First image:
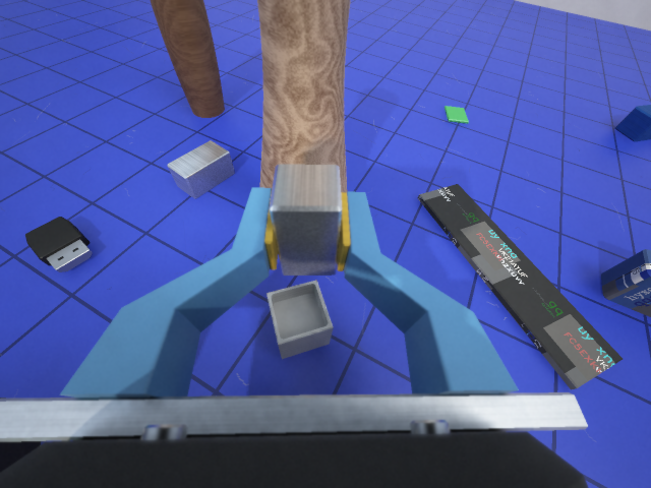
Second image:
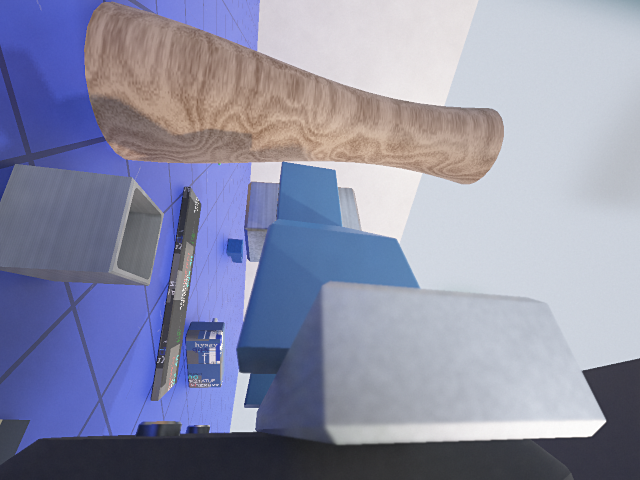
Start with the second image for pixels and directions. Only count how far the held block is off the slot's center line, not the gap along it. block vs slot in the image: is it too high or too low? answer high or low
high
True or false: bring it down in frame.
True
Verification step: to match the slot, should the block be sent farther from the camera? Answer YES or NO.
NO
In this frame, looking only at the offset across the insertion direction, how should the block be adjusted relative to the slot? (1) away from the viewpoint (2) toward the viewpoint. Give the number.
2
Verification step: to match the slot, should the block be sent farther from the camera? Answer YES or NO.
NO
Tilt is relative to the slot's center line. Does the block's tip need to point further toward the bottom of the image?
No
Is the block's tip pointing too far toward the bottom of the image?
Yes
